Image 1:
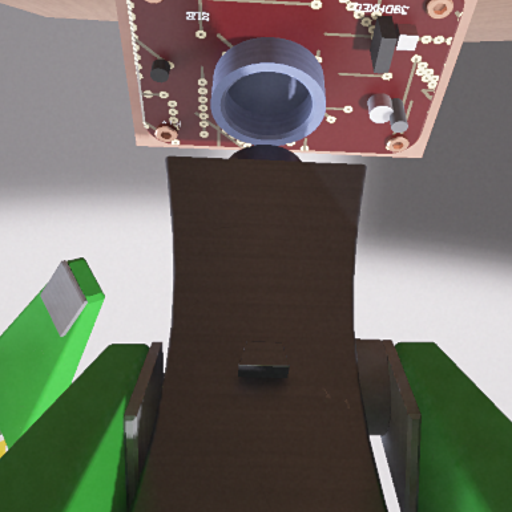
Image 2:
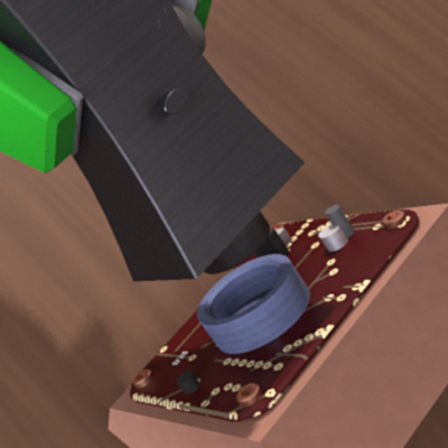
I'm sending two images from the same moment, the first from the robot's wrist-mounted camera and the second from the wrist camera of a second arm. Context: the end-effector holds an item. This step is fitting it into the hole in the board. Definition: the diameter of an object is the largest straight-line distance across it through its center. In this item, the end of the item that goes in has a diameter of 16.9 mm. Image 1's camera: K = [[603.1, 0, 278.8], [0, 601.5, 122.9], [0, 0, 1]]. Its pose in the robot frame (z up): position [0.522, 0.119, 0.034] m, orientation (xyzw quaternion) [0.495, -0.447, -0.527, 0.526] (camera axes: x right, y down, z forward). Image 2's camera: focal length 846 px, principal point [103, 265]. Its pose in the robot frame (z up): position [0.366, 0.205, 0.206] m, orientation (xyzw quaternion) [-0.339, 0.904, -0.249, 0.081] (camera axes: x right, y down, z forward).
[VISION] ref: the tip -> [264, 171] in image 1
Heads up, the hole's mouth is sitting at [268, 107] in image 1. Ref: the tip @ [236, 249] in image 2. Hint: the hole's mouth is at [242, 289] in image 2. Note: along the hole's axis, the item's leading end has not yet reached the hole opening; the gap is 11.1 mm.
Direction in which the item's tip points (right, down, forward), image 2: [0.58, 0.76, 0.29]
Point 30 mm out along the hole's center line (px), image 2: [166, 180]
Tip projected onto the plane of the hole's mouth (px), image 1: [265, 131]
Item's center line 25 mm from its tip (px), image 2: [169, 152]

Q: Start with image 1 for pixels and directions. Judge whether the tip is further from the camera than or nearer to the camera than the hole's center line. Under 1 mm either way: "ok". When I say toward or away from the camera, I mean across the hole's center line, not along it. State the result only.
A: Further

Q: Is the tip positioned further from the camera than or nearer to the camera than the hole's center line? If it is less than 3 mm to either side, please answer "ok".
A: Further
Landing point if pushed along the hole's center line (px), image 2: [264, 289]
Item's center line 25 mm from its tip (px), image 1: [262, 282]

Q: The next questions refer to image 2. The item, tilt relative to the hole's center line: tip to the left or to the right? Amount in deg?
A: 0.2° right

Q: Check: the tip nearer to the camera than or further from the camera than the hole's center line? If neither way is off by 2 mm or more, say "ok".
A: Nearer

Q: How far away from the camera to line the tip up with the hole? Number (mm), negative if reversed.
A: 6.3
